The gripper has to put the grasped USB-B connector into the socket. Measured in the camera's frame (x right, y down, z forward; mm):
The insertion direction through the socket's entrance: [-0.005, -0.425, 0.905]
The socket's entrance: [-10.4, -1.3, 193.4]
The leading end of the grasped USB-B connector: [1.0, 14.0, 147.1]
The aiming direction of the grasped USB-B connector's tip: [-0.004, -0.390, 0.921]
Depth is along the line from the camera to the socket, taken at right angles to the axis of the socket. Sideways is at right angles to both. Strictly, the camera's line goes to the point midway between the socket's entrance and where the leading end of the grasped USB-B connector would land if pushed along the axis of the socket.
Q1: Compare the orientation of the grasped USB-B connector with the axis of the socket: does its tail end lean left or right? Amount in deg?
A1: 0°
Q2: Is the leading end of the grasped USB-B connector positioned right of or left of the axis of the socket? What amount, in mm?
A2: right, 11 mm
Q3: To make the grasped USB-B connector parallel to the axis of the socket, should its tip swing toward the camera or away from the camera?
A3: toward
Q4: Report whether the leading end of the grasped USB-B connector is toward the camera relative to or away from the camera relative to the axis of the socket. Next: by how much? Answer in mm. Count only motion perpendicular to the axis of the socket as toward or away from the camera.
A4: toward, 6 mm
